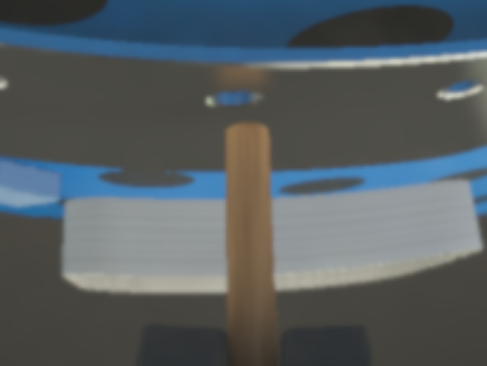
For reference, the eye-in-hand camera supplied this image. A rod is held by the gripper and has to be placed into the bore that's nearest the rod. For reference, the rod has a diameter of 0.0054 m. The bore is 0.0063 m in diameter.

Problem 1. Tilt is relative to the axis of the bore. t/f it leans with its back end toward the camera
true
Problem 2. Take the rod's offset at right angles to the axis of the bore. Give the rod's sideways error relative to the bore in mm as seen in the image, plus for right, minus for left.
+1 mm
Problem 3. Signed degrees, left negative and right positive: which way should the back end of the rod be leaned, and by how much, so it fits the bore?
+2.2°
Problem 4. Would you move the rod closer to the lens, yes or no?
Yes
